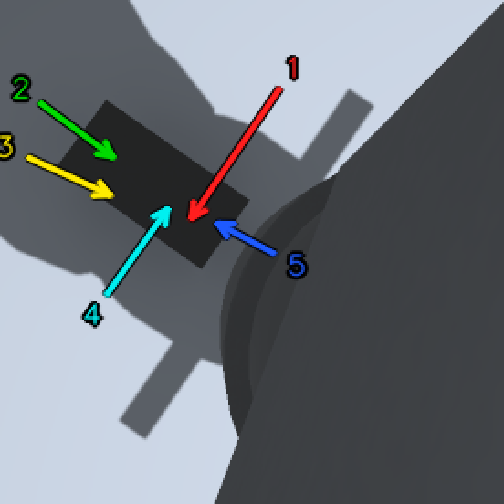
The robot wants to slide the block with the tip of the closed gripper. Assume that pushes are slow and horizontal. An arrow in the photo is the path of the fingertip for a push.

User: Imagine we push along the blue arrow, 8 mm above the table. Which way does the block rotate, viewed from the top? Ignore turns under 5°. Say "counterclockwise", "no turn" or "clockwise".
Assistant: no turn

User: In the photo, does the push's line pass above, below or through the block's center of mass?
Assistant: Through it

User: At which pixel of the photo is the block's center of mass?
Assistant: (157, 188)

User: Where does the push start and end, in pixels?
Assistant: From (273, 253) to (217, 223)
